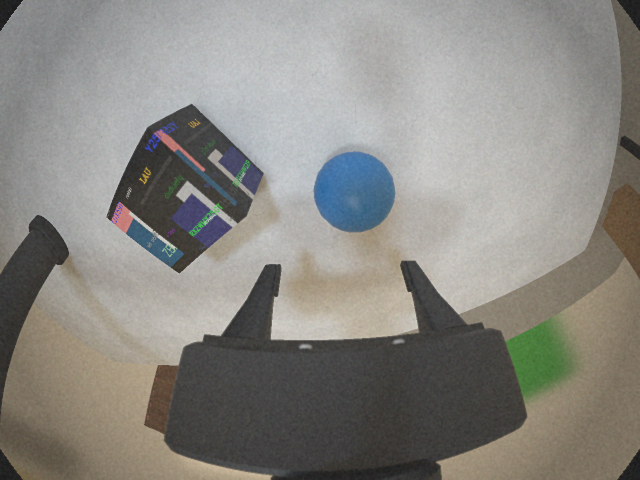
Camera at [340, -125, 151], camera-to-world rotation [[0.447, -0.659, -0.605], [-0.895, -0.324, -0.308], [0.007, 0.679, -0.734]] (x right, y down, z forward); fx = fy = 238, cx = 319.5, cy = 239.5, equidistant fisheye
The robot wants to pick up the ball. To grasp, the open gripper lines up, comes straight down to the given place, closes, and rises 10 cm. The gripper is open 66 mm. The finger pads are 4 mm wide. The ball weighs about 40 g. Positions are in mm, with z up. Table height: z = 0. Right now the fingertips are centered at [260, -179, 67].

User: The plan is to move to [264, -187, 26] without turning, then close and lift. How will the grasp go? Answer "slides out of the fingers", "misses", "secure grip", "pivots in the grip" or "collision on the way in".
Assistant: slides out of the fingers

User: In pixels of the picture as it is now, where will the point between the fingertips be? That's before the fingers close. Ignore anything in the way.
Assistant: [350, 218]

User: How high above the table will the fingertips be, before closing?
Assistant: 26 mm
